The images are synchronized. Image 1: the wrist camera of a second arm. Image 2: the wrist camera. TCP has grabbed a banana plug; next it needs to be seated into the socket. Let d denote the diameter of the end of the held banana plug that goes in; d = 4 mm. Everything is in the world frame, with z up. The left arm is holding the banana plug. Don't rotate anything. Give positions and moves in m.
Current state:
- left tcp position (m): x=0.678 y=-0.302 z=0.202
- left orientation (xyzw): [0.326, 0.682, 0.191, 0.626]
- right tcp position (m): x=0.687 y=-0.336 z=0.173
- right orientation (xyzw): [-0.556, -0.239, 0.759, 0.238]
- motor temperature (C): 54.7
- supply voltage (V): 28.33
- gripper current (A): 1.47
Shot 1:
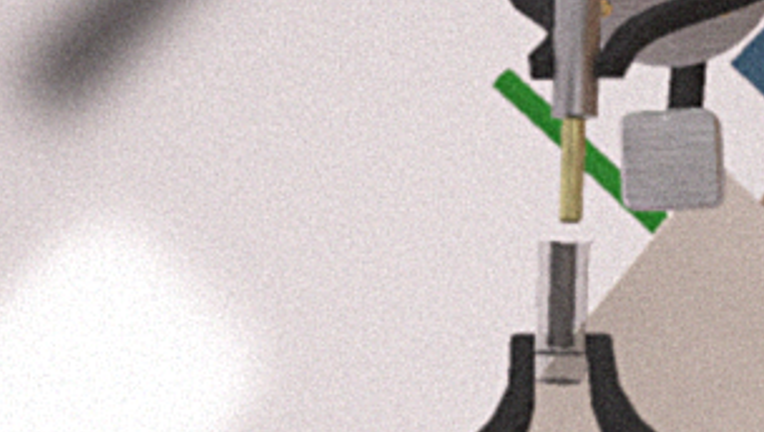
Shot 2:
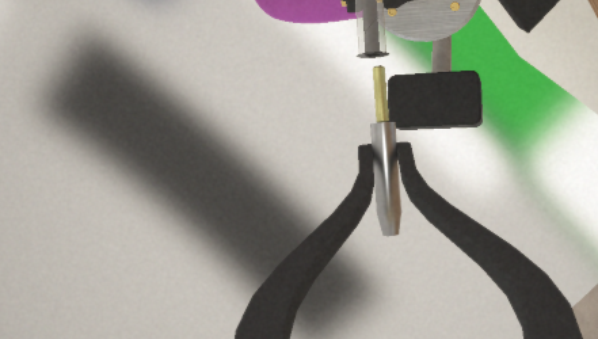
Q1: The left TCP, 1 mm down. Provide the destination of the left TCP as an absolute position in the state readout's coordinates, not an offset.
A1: x=0.678 y=-0.302 z=0.201
